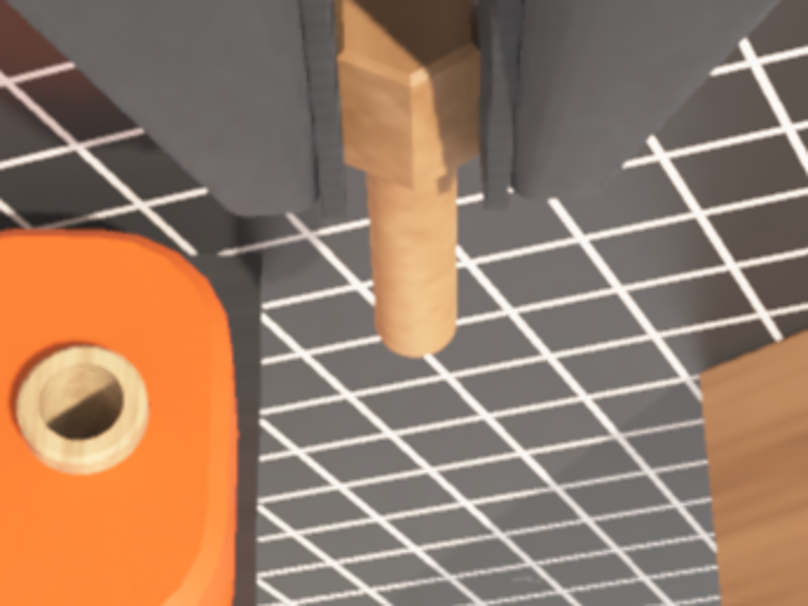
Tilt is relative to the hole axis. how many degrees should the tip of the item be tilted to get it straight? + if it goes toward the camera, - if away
-5°

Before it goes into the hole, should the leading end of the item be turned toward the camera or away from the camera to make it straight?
away

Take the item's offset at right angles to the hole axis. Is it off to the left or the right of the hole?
right

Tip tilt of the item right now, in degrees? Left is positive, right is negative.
-3°

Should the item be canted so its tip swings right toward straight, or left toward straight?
Left

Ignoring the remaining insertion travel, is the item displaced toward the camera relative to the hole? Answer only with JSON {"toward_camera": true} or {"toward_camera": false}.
{"toward_camera": false}
